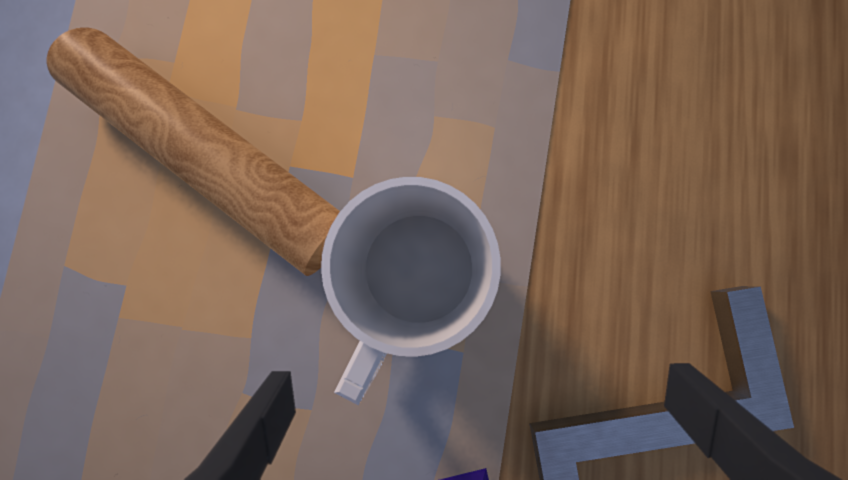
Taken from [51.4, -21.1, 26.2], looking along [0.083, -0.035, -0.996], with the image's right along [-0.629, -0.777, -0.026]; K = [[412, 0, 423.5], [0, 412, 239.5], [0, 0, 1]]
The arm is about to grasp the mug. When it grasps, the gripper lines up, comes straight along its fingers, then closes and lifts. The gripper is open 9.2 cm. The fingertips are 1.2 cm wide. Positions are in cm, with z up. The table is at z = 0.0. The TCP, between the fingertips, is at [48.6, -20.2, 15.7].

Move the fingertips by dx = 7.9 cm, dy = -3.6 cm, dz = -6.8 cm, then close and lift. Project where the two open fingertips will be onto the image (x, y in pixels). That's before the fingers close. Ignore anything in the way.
[303, 148] and [516, 141]

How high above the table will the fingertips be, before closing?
8.9 cm

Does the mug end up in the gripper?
No
